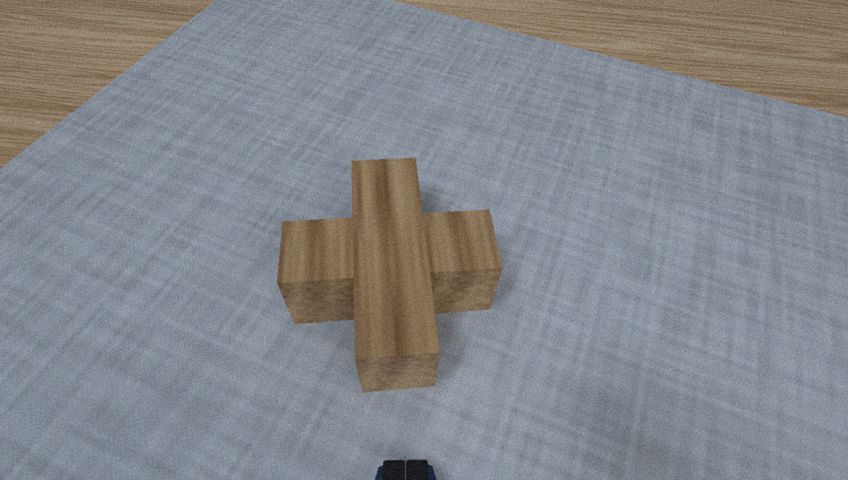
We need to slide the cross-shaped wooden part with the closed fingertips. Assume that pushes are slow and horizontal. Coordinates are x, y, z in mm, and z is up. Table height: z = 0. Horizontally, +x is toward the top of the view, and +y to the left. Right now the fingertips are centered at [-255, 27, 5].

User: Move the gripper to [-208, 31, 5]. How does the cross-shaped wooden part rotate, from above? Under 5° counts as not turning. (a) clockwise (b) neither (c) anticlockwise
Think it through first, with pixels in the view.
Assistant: The push goes from [405, 469] to [395, 320].
In the view, it goes mostly up.
The center of mass is at [390, 267]. Projected to the push's height, it's at [391, 281].
The push's line passes through the center of mass.
Pushing up, through the center of mass, slides it with almost no turn.
Answer: b
